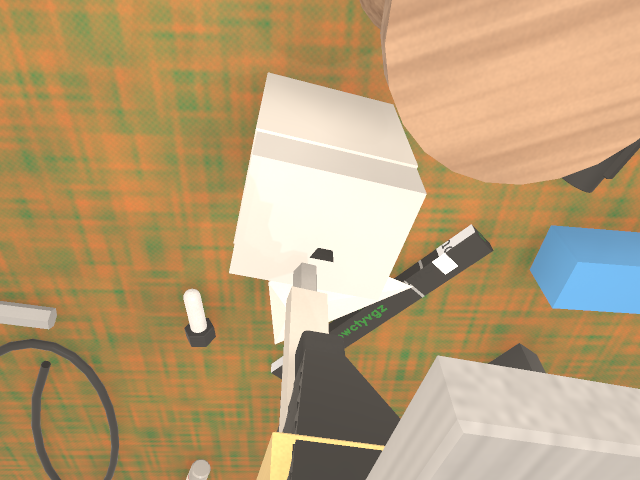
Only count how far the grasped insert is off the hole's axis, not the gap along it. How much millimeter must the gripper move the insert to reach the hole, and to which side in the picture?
5.1 mm to the right

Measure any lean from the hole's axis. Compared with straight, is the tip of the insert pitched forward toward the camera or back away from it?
The tip is pitched forward toward the camera.

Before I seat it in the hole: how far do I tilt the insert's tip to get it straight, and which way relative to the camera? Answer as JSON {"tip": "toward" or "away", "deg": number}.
{"tip": "away", "deg": 3}

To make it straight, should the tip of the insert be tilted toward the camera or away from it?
The tip should be tilted 3° away from the camera.
